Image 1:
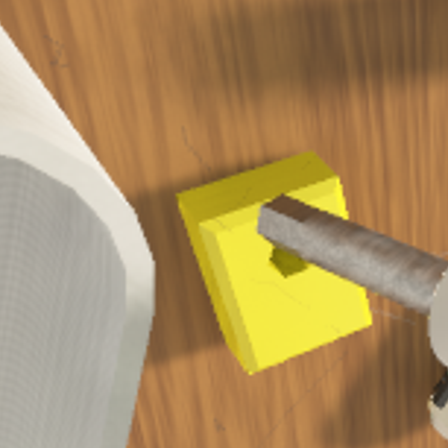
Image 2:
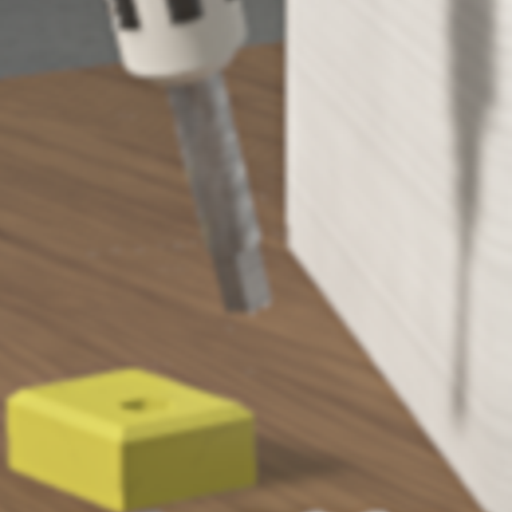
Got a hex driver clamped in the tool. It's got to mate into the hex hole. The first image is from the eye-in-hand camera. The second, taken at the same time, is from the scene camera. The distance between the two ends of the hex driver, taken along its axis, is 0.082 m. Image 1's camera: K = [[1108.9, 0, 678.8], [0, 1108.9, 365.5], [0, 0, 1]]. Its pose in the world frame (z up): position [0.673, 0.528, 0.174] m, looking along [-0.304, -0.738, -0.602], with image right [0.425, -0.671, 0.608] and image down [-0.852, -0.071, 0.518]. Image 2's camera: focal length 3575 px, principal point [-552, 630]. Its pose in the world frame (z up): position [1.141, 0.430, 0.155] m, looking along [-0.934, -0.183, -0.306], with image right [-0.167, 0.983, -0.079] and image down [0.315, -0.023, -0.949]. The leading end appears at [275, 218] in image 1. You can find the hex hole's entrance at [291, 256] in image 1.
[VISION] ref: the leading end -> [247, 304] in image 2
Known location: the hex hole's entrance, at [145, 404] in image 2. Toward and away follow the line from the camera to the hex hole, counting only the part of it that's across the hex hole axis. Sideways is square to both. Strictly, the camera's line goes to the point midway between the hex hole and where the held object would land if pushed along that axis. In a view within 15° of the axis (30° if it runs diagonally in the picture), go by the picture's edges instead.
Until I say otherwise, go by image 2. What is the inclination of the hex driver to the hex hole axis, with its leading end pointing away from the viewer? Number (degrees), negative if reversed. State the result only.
12

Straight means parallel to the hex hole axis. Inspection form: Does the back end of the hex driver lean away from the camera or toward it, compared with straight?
The back end leans 12° toward the camera.
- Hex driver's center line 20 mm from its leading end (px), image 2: [217, 181]
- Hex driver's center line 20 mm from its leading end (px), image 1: [368, 258]
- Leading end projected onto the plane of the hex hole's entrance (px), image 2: [248, 424]
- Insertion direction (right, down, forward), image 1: [-0.61, -0.52, 0.60]

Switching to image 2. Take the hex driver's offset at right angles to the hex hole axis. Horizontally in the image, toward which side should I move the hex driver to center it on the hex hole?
The left.

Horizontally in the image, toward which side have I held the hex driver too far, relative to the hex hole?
The right.
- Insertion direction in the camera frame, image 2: [0.08, 0.95, 0.31]
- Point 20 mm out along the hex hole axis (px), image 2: [143, 276]

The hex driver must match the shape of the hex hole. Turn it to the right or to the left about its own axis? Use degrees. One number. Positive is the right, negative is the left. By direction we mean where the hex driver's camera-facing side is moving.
0

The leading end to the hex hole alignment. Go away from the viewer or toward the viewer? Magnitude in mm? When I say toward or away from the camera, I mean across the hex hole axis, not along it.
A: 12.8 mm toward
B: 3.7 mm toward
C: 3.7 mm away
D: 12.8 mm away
D

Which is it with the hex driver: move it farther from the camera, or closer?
Move it farther from the camera, 12.8 mm.
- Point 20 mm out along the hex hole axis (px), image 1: [342, 314]

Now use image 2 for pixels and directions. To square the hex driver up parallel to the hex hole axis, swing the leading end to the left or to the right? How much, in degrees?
12° left

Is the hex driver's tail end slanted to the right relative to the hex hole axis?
No
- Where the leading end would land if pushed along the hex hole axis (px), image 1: [230, 167]
